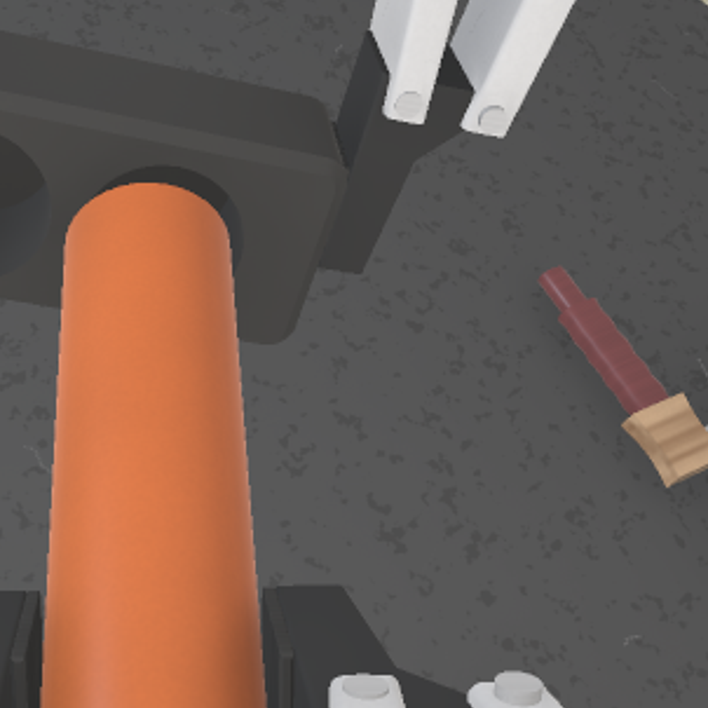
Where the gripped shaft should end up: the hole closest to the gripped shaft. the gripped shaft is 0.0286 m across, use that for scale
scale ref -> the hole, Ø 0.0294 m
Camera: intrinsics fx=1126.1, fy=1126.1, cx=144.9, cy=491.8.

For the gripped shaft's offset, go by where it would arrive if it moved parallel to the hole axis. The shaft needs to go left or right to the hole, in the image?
Right
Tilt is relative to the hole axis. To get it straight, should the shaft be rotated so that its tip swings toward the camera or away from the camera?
Away from the camera
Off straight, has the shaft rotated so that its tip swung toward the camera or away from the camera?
Toward the camera
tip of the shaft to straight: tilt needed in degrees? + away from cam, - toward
+11°
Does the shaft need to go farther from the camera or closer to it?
Farther from the camera, by 1.1 mm.
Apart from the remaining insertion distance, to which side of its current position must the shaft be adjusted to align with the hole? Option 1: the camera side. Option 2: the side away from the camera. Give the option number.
2
